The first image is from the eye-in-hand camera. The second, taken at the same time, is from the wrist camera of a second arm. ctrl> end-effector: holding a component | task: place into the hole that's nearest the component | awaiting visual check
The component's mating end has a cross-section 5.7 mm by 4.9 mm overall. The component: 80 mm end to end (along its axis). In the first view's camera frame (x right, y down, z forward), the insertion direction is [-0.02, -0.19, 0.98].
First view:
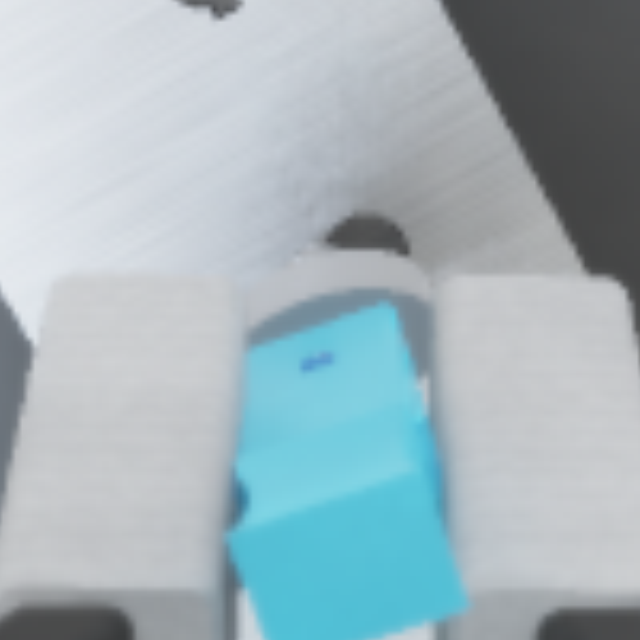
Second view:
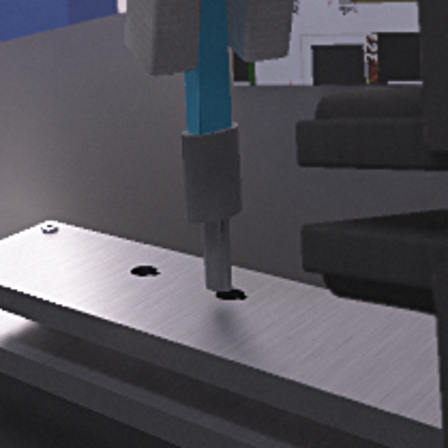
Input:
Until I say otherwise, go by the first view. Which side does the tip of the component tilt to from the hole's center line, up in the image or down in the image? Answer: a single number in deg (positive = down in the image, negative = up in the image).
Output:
+1
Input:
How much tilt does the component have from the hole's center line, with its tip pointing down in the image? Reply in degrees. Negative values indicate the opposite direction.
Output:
+1
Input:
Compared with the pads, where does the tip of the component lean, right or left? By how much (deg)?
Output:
Left, 1 degree
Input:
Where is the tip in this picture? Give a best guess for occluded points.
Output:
(320, 282)
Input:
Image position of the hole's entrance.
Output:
(366, 257)
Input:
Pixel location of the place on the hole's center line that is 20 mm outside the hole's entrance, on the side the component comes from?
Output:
(372, 305)
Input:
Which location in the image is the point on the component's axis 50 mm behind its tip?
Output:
(334, 425)
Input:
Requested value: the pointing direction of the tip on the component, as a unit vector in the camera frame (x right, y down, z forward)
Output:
[-0.04, -0.17, 0.98]
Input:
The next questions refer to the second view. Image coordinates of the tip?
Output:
(218, 286)
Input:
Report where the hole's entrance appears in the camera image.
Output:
(230, 294)
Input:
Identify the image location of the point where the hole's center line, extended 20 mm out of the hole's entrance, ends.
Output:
(224, 196)
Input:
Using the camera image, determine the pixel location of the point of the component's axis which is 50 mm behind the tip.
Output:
(205, 32)
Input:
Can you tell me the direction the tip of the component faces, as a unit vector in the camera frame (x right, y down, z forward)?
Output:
[0.07, 0.99, 0.14]
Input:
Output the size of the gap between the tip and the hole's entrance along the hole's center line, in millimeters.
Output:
2.6 mm
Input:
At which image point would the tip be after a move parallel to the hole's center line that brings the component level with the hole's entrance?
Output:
(218, 299)
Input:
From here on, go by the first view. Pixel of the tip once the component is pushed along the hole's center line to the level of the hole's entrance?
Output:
(320, 276)
